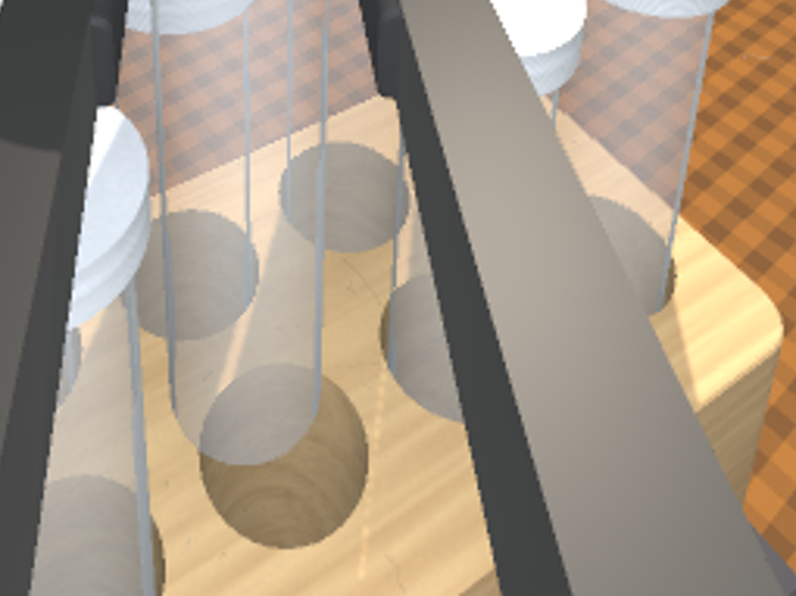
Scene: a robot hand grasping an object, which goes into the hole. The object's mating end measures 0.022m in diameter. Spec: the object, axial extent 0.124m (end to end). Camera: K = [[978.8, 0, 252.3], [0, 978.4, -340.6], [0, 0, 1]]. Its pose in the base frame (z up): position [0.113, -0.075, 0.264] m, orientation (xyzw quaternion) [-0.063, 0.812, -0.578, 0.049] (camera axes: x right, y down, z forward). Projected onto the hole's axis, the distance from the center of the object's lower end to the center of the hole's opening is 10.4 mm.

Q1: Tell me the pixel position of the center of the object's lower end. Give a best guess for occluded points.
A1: x=245, y=387
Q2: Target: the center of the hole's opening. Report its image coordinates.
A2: x=283, y=448
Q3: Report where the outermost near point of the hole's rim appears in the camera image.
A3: x=285, y=549
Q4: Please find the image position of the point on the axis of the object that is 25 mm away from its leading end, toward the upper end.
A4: x=243, y=259
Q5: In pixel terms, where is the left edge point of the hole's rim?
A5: x=199, y=448
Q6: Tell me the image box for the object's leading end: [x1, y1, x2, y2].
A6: [177, 322, 313, 460]
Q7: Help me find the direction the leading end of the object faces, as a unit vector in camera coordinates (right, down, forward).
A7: [0.01, 0.94, 0.33]
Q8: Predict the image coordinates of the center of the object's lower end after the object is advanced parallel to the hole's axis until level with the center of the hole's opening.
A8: x=246, y=435
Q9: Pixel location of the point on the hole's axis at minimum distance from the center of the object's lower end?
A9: x=283, y=399
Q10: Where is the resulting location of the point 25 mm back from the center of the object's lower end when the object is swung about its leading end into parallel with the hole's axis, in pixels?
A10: x=243, y=259
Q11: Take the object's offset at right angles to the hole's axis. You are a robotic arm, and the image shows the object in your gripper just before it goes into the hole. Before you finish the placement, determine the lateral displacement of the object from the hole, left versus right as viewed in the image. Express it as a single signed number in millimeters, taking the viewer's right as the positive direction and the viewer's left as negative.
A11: -6 mm
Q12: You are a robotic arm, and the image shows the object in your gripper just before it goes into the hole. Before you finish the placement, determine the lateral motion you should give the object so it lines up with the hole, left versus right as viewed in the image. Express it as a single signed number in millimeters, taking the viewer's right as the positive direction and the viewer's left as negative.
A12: +6 mm
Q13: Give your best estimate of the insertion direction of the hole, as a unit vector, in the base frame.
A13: [0.00, 0.00, -1.00]
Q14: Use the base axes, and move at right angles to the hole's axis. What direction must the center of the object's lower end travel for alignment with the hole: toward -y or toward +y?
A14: +y
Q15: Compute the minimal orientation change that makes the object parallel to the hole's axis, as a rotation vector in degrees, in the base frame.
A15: [0, 0, 0]
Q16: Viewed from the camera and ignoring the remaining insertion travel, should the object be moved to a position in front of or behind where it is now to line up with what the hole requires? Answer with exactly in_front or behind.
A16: in_front
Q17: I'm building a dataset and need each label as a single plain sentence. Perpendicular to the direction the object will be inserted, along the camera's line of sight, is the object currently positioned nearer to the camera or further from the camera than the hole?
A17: It is positioned further from the camera.
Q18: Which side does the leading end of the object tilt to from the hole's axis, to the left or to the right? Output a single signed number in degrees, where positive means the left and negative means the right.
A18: 0
